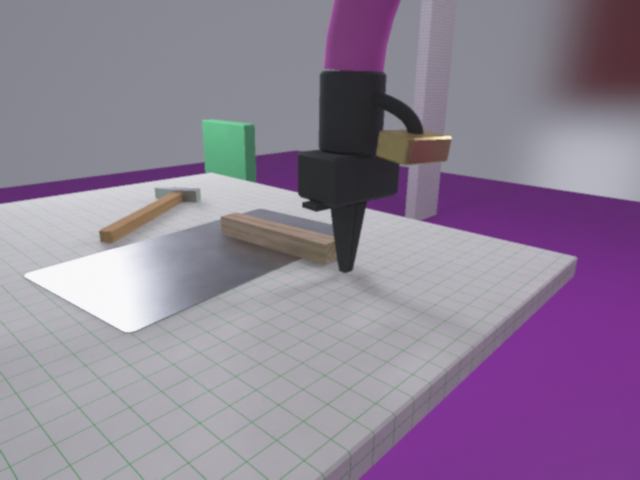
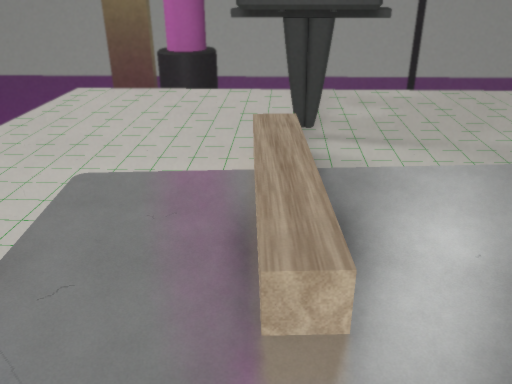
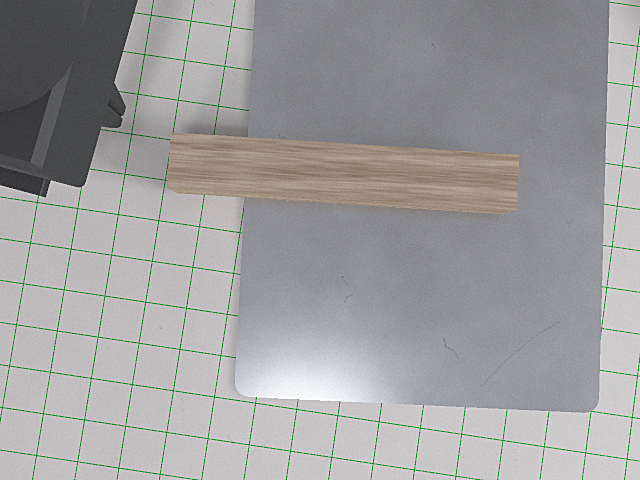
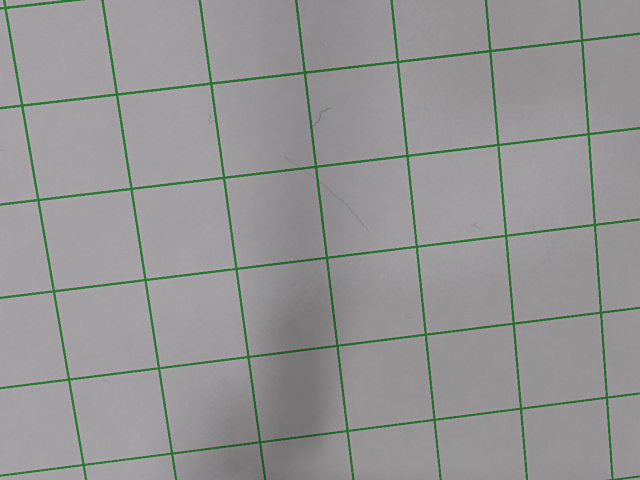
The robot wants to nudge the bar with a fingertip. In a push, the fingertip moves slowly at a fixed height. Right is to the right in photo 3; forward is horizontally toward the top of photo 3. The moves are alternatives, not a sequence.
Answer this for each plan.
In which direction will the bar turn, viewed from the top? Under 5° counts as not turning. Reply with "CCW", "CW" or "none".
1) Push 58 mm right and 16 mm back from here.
none
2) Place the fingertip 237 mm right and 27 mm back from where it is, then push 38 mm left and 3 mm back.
none
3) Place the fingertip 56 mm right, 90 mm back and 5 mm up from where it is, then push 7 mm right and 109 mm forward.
CW
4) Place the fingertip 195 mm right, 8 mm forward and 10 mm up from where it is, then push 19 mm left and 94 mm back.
CW
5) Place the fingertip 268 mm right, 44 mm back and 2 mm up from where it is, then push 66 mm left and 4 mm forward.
none
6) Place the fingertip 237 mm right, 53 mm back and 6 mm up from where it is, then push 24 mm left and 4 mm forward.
none
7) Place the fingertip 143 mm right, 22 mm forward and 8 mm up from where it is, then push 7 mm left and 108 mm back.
CW
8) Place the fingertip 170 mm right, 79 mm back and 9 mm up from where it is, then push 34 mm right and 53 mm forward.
CCW
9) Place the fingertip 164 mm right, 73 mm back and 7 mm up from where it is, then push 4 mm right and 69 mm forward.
CCW
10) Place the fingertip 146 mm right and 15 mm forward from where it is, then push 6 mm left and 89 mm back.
CW
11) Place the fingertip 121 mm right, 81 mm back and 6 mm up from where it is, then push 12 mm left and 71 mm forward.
CW
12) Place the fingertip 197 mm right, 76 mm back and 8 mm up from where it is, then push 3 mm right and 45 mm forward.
CCW
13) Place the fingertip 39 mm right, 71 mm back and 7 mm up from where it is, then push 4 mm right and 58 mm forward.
CW
